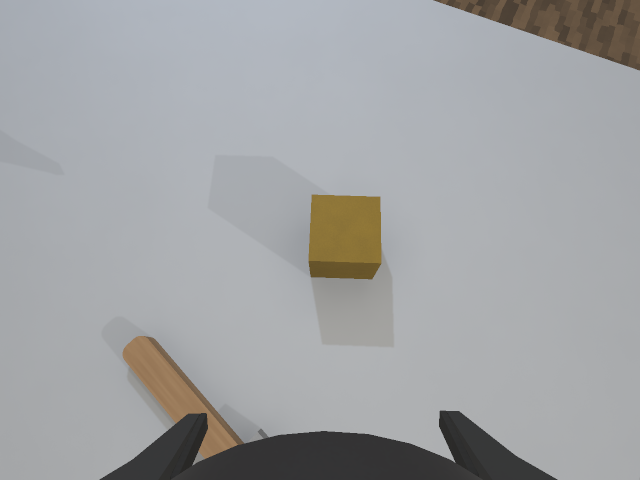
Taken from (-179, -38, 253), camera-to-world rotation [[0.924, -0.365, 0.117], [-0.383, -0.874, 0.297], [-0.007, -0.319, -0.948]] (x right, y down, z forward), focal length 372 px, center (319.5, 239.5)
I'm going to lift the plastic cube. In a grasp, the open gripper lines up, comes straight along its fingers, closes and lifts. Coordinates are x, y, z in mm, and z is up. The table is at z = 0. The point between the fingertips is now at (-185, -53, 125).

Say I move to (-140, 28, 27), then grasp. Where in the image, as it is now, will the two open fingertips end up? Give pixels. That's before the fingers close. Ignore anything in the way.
(282, 240) and (394, 239)

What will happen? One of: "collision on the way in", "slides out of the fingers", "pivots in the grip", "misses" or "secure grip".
secure grip

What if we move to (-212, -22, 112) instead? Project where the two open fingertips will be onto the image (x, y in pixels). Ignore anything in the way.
(120, 361) and (320, 359)

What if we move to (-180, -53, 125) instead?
(221, 414) and (451, 411)

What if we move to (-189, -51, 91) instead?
(222, 408) and (402, 406)

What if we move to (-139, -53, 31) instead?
(333, 362) and (461, 361)
